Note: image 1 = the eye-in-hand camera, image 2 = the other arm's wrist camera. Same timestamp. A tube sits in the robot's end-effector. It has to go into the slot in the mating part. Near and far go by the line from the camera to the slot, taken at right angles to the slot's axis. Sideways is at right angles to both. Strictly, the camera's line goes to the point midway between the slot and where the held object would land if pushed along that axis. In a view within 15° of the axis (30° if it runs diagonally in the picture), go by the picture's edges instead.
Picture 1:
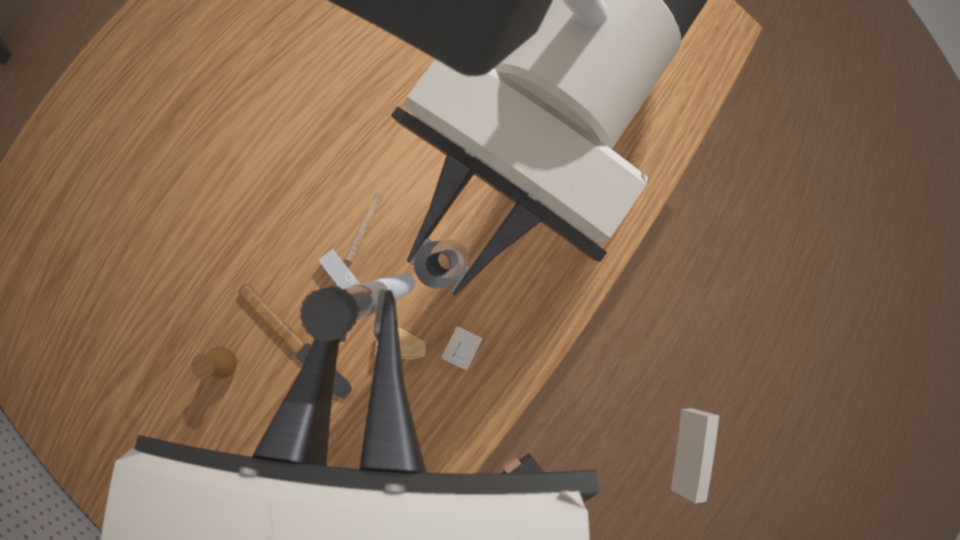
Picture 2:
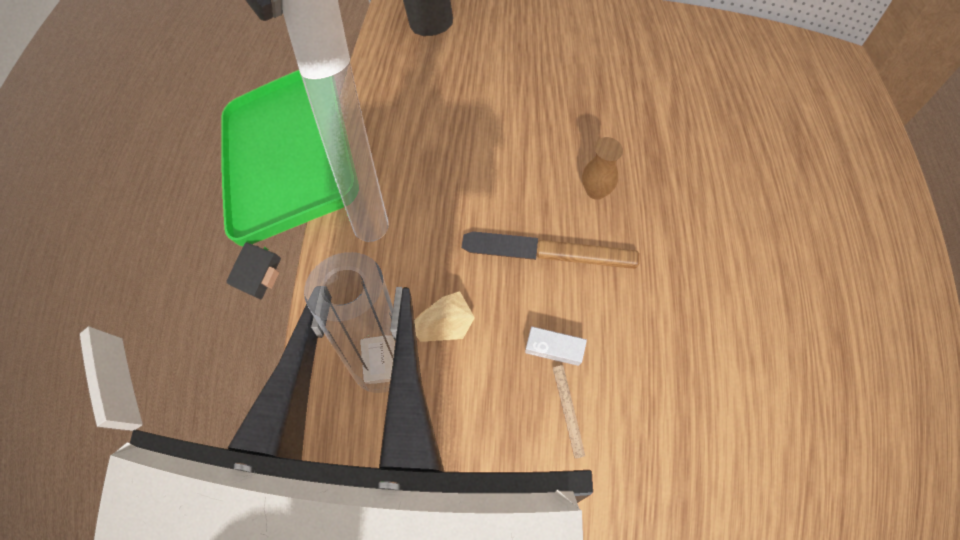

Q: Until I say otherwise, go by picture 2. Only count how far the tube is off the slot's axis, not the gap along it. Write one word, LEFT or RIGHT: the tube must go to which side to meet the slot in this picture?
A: LEFT

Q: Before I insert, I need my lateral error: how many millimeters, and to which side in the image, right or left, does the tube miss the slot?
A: 12 mm, right

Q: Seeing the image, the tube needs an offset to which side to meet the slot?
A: The left

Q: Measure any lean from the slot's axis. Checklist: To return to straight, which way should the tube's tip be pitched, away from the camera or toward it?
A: The tip should be pitched 2° toward the camera.

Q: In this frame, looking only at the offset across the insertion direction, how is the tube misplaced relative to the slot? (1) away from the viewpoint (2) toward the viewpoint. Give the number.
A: 1

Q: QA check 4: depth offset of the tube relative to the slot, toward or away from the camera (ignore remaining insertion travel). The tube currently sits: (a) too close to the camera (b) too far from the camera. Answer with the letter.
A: b
